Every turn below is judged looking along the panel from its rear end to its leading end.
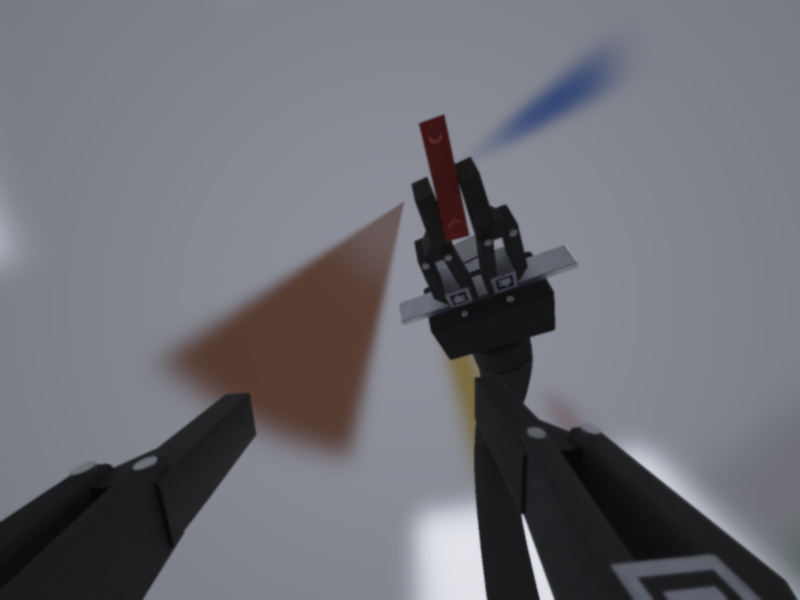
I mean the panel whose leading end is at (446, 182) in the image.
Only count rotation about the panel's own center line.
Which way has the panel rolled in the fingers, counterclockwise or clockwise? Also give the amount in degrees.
Counterclockwise, 7 degrees
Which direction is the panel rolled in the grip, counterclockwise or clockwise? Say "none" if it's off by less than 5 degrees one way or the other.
Counterclockwise
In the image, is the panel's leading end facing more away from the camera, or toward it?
Toward
